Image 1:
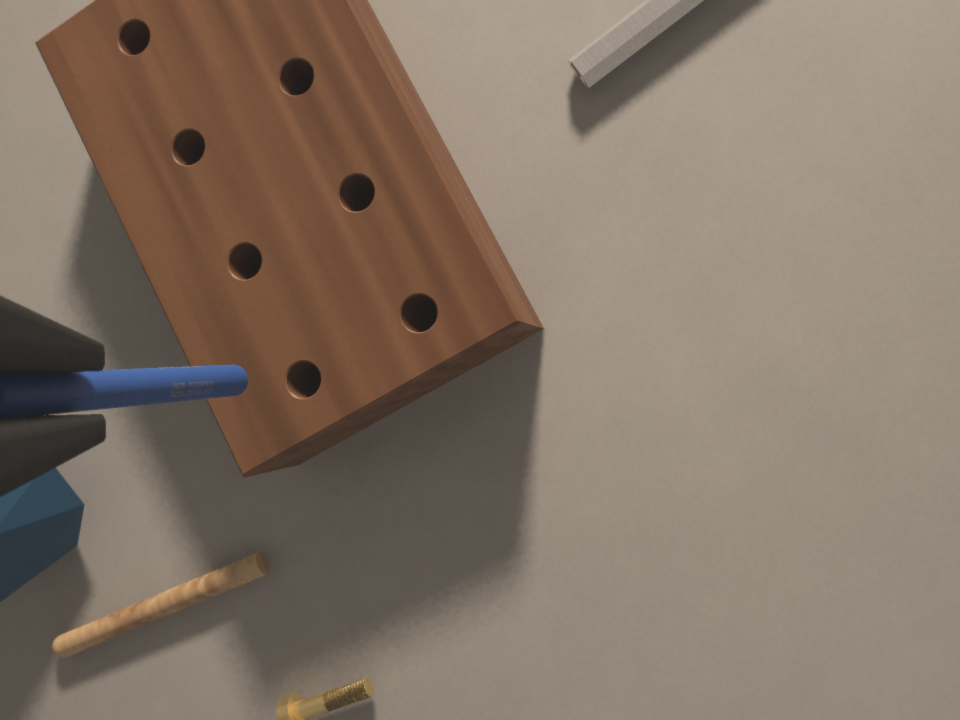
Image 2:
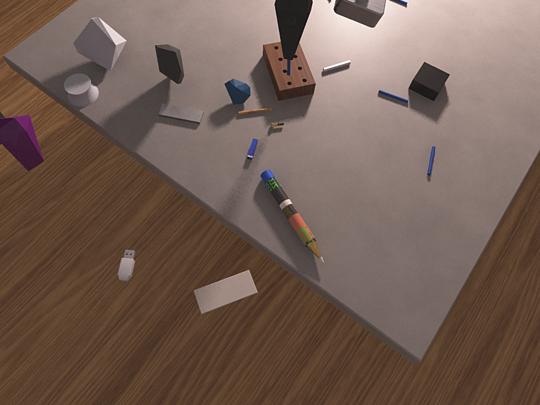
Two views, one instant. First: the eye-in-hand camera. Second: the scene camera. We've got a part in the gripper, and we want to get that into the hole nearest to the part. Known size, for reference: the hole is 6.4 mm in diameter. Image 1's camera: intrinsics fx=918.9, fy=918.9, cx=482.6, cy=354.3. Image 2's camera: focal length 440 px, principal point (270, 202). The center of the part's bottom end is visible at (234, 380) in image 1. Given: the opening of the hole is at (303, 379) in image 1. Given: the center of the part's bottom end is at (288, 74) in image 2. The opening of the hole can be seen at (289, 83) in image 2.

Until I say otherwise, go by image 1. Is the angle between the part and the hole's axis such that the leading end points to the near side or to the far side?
near side
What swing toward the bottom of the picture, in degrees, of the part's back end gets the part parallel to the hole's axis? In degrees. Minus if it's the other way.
-1.9
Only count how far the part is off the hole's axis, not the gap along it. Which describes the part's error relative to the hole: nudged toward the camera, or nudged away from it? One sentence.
It's nudged away from the camera.
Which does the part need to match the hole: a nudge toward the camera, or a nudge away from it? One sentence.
It needs a nudge toward the camera.
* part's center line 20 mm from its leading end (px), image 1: (153, 386)
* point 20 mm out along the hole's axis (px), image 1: (249, 380)
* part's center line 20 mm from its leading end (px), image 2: (288, 65)
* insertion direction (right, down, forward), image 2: [-0.04, 0.41, 0.91]
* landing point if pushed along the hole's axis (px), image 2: (287, 83)
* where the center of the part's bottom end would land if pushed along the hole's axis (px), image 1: (287, 379)
